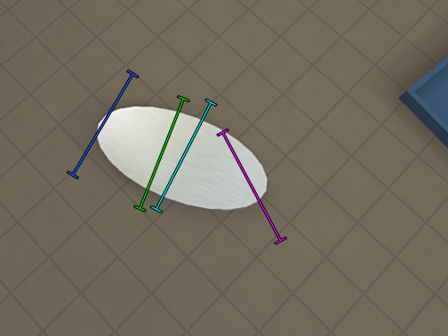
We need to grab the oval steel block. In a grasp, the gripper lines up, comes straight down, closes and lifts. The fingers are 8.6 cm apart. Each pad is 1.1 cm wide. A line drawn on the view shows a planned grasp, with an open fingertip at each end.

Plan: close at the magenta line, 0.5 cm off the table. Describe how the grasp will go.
A finger hits the oval steel block on the way in.
